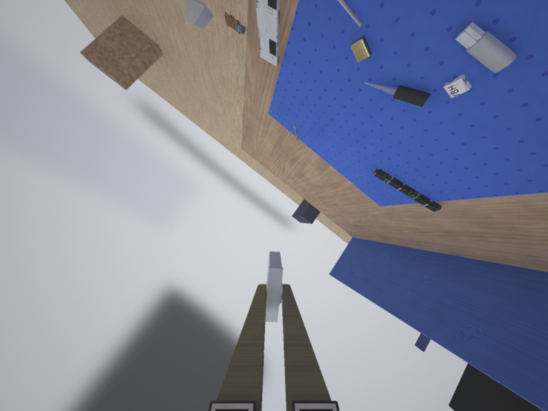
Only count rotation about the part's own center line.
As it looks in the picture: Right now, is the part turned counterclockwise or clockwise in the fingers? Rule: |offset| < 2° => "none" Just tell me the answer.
clockwise
